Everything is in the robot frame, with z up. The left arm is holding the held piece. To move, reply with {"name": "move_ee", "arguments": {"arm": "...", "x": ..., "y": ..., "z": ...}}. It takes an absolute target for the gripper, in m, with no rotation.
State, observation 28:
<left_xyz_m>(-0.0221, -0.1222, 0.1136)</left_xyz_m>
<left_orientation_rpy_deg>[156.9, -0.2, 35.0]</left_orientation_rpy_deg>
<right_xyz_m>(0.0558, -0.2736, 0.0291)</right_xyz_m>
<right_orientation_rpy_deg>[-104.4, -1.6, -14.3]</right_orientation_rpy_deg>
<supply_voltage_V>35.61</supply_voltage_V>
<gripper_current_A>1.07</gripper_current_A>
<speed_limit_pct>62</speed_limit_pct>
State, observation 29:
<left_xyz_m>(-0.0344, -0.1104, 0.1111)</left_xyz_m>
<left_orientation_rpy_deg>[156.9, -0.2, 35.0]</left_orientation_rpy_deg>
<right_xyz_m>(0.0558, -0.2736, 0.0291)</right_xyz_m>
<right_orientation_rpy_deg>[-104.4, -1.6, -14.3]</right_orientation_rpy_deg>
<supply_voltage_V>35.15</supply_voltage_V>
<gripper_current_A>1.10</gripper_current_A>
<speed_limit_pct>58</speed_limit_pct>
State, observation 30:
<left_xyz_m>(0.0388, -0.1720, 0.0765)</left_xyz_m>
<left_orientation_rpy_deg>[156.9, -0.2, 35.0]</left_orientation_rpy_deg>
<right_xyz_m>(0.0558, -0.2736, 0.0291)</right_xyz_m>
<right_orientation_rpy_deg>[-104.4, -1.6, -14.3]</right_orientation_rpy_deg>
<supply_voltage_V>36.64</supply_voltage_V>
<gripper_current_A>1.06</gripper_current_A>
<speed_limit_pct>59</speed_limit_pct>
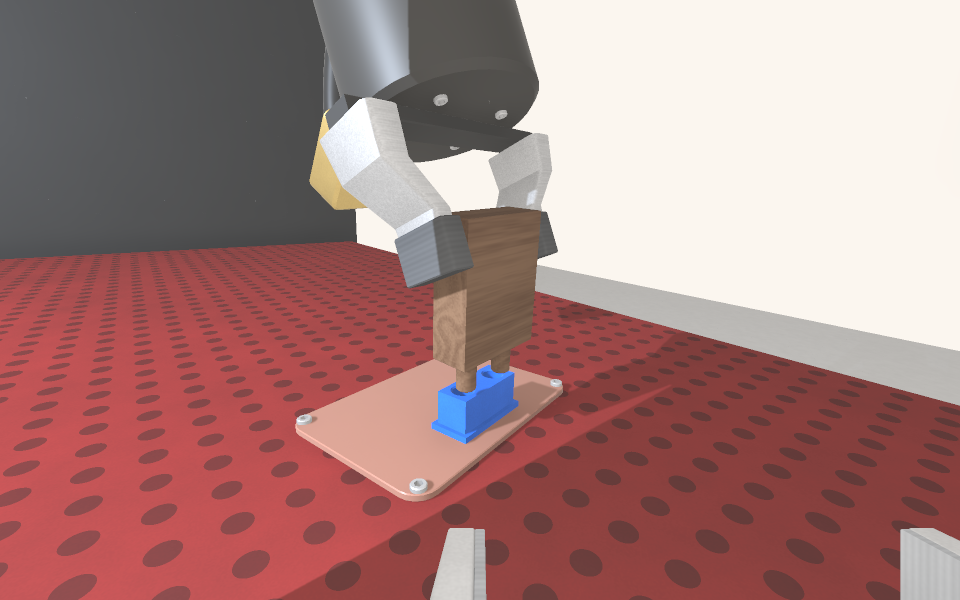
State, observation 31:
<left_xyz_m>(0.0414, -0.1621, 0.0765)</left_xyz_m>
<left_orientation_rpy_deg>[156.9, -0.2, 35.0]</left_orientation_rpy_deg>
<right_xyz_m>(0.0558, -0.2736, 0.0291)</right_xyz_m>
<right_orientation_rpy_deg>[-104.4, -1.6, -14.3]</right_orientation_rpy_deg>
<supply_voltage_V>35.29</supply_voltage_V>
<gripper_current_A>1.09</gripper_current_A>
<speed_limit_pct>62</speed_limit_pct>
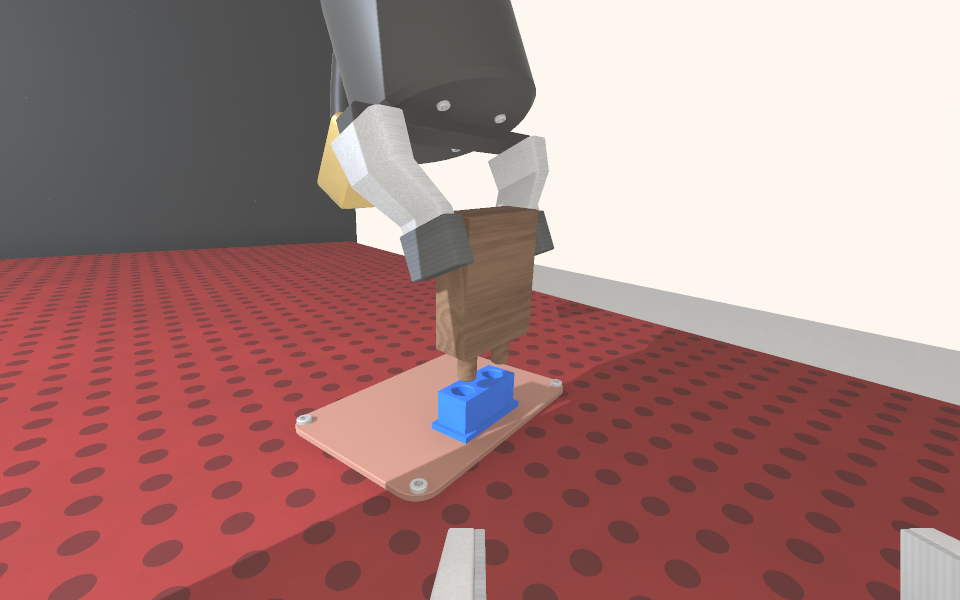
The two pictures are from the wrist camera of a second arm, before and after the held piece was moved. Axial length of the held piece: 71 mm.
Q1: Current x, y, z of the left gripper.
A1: (0.0414, -0.1621, 0.0765)
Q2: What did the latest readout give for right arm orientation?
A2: [-104.4, -1.6, -14.3]
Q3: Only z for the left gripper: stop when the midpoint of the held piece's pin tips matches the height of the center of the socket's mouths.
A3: {"name": "move_ee", "arguments": {"arm": "left", "x": 0.0414, "y": -0.1621, "z": 0.0703}}
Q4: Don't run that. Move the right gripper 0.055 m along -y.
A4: {"name": "move_ee", "arguments": {"arm": "right", "x": 0.0558, "y": -0.3286, "z": 0.0291}}
